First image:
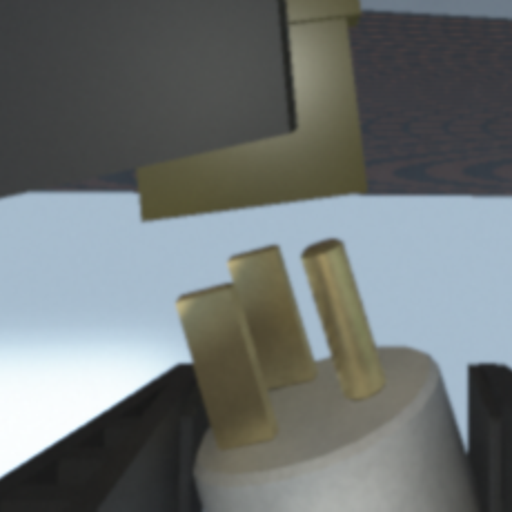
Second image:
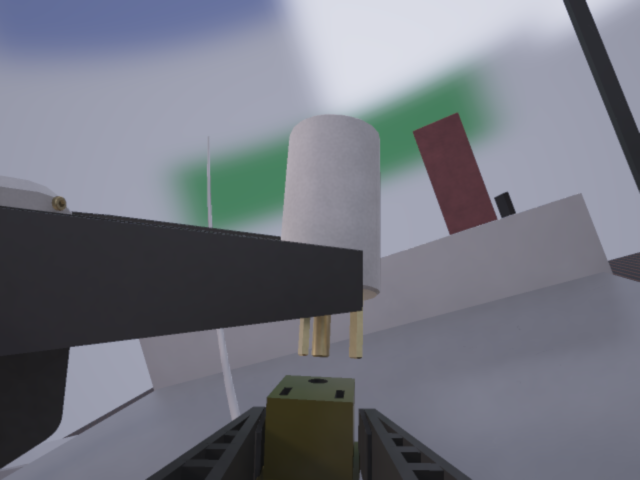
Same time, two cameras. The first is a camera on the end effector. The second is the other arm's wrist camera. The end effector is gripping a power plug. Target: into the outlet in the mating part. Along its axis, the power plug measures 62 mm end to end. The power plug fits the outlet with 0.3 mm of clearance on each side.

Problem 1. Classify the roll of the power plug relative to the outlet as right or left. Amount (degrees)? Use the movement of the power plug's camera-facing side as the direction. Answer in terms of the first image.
Left, 17°

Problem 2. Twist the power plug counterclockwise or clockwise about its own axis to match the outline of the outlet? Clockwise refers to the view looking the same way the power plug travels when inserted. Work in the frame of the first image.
Clockwise

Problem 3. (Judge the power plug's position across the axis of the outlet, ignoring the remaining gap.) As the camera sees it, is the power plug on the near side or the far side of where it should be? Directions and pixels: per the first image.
the far side

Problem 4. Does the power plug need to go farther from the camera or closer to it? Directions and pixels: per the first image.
Closer to the camera, by 2.3 mm.

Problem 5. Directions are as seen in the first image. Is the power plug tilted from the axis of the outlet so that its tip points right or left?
Left

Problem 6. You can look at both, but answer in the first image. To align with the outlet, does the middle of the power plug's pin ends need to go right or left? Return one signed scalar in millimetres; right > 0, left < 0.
0.1

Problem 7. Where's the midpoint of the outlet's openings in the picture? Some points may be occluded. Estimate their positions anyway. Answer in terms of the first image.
x=264, y=192

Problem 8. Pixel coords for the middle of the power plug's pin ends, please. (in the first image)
x=271, y=257

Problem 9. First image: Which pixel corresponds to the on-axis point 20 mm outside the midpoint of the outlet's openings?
x=286, y=388

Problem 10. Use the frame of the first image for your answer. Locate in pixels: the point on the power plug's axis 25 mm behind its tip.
x=342, y=490

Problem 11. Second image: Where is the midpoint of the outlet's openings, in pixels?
x=315, y=386

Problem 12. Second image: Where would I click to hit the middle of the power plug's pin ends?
x=325, y=357

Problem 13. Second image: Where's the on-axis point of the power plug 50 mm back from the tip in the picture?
x=332, y=176

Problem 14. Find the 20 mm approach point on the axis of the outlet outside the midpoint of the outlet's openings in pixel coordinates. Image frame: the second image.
x=317, y=304

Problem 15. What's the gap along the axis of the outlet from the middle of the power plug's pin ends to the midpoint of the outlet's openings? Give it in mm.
7.3 mm

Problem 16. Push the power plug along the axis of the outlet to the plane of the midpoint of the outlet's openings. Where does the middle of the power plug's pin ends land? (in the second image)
x=324, y=387

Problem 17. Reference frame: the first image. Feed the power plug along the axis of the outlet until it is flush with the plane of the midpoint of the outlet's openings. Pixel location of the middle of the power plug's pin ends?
x=263, y=189
